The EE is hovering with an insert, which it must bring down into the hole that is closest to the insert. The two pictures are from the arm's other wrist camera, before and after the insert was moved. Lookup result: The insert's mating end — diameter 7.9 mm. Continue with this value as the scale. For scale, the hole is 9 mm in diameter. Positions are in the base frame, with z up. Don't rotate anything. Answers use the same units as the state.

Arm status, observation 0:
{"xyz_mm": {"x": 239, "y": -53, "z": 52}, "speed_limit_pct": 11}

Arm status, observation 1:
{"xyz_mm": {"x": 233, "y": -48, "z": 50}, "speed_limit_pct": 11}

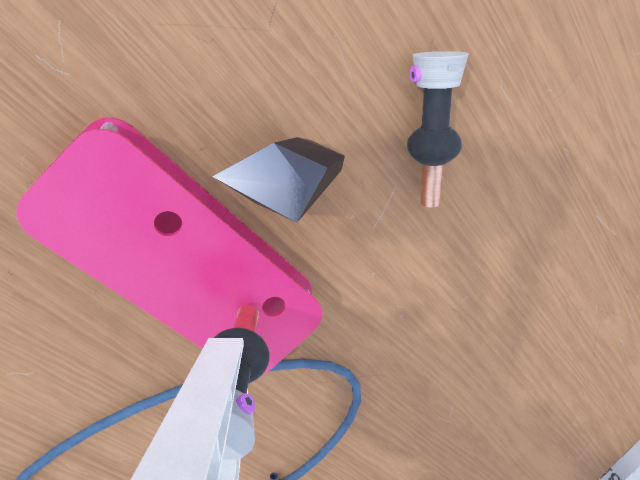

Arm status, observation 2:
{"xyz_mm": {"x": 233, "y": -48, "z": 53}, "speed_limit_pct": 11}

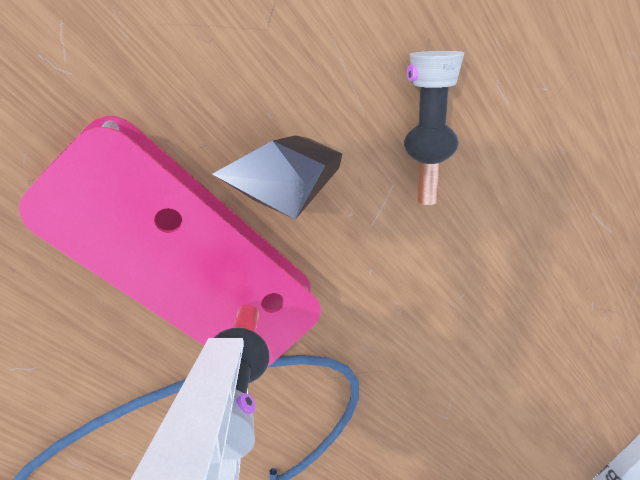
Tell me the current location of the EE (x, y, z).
{"x": 233, "y": -48, "z": 53}
